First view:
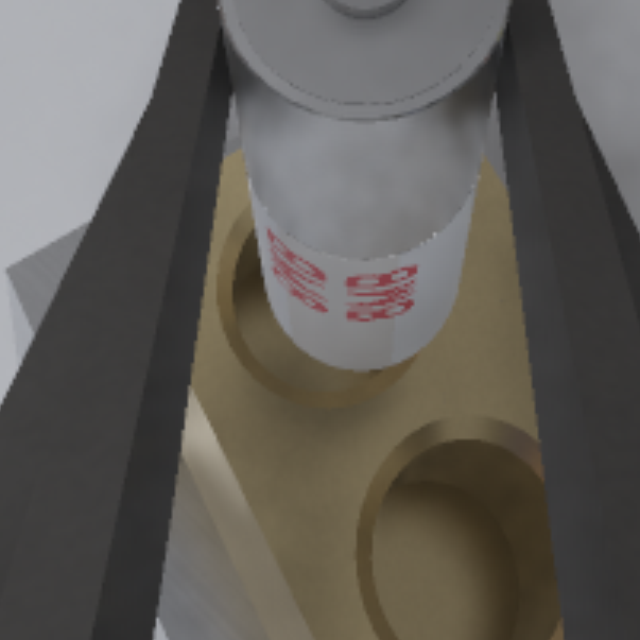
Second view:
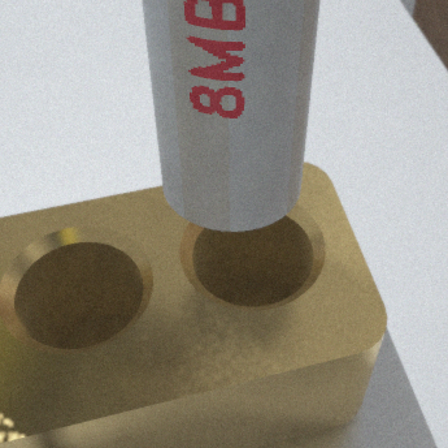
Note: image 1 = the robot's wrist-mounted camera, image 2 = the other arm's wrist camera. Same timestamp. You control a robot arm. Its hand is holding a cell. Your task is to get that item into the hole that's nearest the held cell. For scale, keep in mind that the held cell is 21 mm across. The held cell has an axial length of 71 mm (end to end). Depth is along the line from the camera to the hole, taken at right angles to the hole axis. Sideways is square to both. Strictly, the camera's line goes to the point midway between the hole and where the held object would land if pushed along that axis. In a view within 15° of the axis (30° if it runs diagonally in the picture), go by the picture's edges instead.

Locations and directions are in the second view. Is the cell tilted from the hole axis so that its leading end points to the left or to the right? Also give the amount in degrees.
3° left
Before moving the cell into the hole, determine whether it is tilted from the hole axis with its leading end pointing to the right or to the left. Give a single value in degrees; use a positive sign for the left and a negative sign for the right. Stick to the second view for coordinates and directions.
3
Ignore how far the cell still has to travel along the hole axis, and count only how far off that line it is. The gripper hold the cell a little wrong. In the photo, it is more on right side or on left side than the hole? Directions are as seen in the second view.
Left side
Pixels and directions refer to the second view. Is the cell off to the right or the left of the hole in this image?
The left
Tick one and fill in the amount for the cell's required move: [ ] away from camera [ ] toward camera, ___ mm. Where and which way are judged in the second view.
Away from camera, 0.7 mm
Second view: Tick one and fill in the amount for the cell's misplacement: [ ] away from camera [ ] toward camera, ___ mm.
Toward camera, 0.7 mm
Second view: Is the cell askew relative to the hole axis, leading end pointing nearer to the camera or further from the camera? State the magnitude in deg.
7° nearer
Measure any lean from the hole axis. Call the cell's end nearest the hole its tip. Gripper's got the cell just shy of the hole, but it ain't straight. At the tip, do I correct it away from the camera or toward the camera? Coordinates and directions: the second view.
Away
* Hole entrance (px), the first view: (327, 283)
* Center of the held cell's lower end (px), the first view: (362, 261)
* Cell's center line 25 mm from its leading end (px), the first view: (363, 183)
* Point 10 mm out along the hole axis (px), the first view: (338, 257)
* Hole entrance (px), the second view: (252, 248)
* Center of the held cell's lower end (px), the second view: (232, 184)
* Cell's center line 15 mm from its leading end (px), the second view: (231, 98)
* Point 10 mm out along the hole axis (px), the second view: (251, 211)
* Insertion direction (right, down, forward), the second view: [-0.02, 0.51, 0.86]
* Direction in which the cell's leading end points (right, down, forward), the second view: [-0.06, 0.62, 0.78]
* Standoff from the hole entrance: 17.4 mm
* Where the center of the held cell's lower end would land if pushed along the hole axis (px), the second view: (236, 252)
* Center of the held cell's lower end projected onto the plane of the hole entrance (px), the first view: (341, 306)
